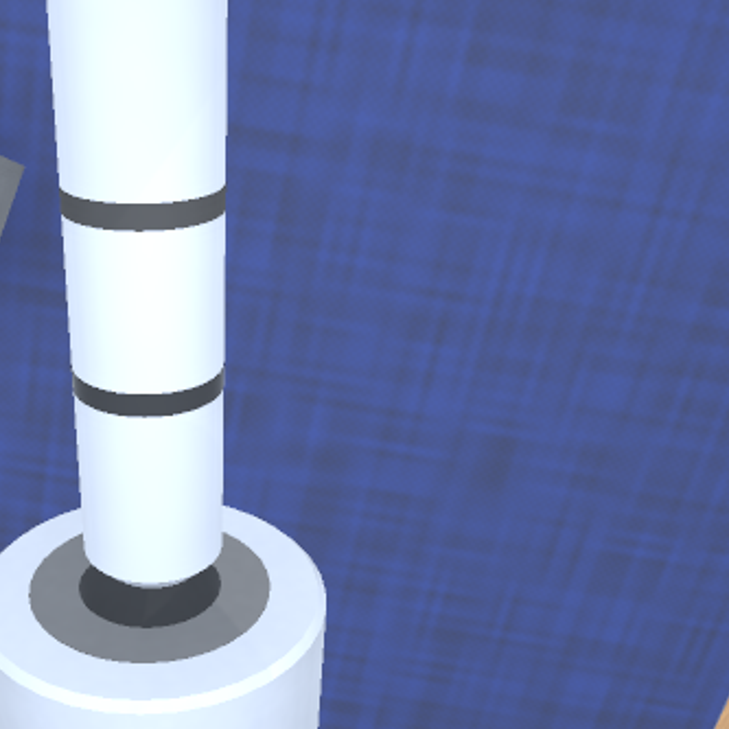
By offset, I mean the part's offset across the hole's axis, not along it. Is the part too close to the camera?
Yes.
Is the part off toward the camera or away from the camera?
toward the camera
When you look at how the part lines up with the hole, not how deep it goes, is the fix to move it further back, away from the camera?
Yes
